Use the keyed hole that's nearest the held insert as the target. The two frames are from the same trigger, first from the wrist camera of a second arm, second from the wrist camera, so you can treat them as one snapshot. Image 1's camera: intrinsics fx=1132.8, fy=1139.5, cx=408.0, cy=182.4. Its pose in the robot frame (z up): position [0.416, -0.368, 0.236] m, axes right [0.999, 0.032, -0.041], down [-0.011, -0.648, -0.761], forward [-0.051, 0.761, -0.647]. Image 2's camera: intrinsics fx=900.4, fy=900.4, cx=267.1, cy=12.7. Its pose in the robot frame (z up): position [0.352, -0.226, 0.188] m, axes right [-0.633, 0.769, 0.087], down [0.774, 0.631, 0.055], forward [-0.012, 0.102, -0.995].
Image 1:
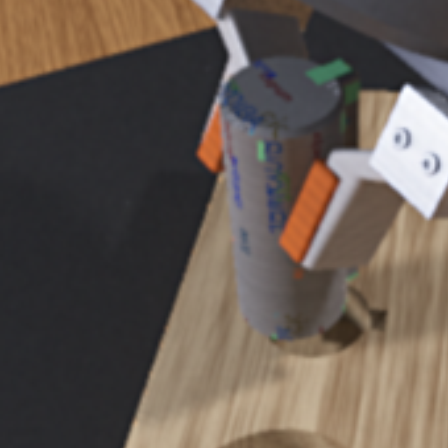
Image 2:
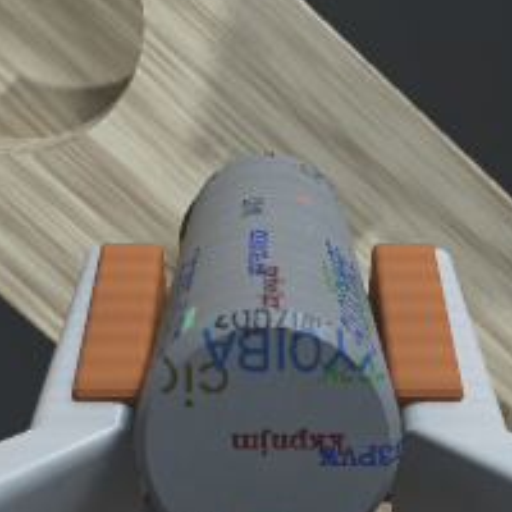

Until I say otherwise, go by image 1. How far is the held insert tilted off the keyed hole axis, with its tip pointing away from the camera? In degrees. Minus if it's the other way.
4
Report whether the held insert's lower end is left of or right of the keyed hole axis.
left
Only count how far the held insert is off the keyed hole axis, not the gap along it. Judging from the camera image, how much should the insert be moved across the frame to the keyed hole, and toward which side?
5 mm toward the right
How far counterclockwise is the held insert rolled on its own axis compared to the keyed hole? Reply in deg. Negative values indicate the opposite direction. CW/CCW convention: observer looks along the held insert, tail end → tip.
43
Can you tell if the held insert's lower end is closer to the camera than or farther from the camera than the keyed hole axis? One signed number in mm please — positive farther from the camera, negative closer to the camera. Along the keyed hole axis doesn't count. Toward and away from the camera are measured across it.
-1
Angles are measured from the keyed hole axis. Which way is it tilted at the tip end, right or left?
left
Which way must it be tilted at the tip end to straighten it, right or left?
right
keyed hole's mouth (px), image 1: [316, 317]
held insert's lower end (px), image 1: [292, 301]
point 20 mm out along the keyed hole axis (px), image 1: [308, 254]
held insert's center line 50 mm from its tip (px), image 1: [284, 134]
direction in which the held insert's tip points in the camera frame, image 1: [-0.04, 0.73, 0.68]
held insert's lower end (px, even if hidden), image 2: [267, 227]
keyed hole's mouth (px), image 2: [253, 242]
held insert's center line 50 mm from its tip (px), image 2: [267, 385]
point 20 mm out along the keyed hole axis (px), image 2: [263, 286]
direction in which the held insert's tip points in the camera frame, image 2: [0.00, -0.09, 1.00]
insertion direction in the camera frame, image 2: [-0.09, -0.06, 0.99]
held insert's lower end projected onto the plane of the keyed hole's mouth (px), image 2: [263, 214]
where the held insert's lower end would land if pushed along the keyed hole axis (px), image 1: [296, 322]
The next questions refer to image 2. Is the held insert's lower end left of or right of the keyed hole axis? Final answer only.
right
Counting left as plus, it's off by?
-3 mm
